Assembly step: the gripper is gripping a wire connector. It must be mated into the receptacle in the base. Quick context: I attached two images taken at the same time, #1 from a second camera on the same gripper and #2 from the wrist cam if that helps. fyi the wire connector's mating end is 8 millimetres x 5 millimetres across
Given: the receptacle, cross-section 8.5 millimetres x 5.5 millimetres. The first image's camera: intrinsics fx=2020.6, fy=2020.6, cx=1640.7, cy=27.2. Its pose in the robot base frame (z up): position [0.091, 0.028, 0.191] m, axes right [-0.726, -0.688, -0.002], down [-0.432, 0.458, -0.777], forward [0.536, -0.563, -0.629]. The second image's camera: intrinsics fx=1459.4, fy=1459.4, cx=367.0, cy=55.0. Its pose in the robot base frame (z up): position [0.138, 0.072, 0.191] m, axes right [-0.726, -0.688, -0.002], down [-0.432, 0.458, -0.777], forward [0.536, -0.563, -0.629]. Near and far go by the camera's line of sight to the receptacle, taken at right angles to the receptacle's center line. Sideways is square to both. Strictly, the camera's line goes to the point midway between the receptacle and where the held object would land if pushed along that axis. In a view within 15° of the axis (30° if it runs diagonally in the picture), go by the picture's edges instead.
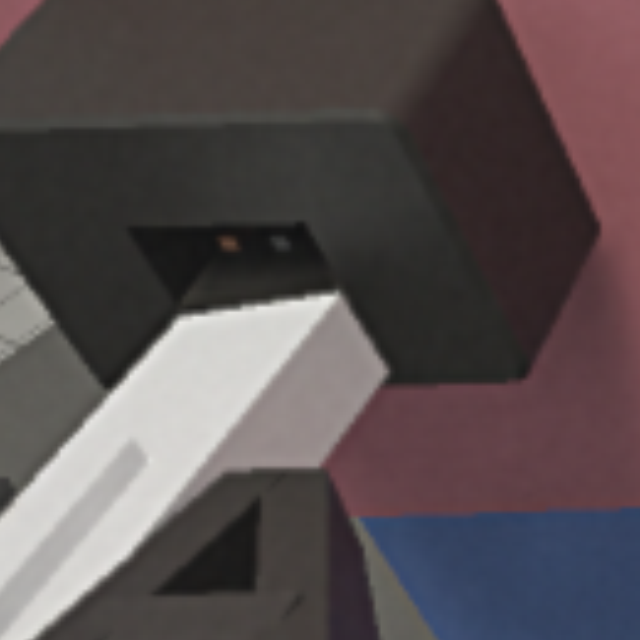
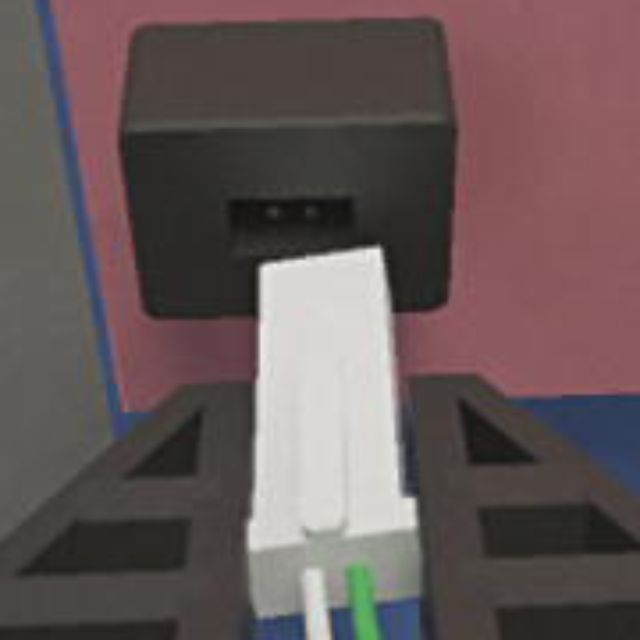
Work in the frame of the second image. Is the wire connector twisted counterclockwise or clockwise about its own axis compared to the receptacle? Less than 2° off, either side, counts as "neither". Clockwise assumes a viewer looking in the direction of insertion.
Counterclockwise

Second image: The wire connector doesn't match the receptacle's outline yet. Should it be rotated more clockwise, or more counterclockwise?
It should be rotated more clockwise.

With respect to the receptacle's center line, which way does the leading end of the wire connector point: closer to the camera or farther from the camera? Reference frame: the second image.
Farther

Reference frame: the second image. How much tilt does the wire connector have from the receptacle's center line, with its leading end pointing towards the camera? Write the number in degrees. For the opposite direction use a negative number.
-7.8

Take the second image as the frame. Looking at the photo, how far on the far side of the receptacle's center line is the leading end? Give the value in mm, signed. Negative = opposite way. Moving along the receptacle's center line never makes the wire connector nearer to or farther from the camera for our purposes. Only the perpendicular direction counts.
2.9

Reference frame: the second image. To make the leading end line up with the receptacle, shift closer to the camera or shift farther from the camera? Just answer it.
Closer

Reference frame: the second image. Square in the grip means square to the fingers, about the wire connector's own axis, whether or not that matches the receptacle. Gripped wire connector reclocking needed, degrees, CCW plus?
-8.4°

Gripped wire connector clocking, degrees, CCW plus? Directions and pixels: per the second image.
+8.4°
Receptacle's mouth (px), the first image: (240,265)
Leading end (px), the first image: (289,341)
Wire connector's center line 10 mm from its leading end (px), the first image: (170,486)
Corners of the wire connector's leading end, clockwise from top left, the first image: (184,314), (342,289), (391,368), (237,391)
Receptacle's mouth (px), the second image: (292,227)
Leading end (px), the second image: (327,282)
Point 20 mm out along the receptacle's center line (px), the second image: (292,478)
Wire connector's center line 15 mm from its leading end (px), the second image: (331,446)
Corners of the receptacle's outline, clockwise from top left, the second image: (226,200), (354,196), (355,253), (231,257)
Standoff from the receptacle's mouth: 2.4 mm
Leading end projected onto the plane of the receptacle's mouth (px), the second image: (326,255)
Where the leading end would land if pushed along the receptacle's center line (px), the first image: (312,305)
